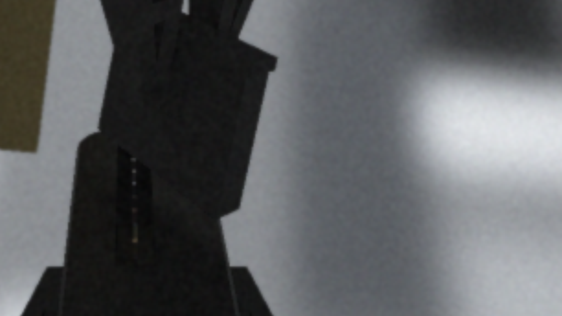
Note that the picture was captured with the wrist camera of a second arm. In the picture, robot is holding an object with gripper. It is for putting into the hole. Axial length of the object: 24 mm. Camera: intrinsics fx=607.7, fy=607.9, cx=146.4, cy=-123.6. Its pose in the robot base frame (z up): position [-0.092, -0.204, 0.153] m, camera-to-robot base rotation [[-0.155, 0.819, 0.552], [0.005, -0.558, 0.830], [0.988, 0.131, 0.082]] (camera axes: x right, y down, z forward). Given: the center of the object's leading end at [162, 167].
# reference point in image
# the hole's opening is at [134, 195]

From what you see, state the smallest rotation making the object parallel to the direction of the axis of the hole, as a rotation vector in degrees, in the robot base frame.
[-5, -11, 8]

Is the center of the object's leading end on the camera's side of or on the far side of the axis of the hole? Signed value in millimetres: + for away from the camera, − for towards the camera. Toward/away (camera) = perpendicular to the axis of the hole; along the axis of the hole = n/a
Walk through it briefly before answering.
Leading end at [162, 167], hole at [134, 195]
Gap along the axis ≈ 5.8 mm
Pushed straight in, it lands at [162, 198]
Its miss has a component of 3.3 px towards the camera
Scale that way ≈ 4.55 px/mm
Offset = 3.3 / 4.55 = 0.7 mm
=> -0.7

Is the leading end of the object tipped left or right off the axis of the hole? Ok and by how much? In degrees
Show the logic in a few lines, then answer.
Leading end at [162, 167]
20 mm back along its center line: [187, 47]
If it were straight, that would be at [162, 53]
The difference has a component of 25.4 px right
At about 6.45 px/mm, that's 25.4 / 6.45 = 3.9 mm
Its tail end leans asin(3.9 / 20) = 11° that way, so its leading end points left
=> 11 degrees left

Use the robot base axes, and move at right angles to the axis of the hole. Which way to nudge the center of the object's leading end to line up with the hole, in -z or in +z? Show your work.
Move right ≈ -4.5 mm, along [-0.16, 0.01, 0.99]
Move away from the camera ≈ 0.7 mm, along [0.35, 0.93, 0.05]
z: -4.5 × 0.99 + 0.7 × 0.05 = -4.4 mm
=> -z

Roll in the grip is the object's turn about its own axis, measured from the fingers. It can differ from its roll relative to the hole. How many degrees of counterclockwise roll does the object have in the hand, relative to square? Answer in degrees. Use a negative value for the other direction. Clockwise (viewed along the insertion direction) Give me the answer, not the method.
2

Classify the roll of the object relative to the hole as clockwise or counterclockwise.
counterclockwise

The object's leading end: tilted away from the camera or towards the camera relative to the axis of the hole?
towards

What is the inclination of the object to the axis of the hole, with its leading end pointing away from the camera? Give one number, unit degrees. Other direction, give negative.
-9

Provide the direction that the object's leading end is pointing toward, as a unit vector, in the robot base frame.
[0.87, -0.49, -0.06]
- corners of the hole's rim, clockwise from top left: [117, 141], [149, 140], [157, 266], [114, 267]
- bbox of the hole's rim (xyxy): [114, 140, 157, 267]
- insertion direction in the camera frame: [0.00, 0.97, 0.23]
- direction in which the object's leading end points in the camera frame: [-0.19, 0.98, 0.07]
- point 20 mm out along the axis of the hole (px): [133, 85]
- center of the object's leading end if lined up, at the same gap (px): [134, 164]
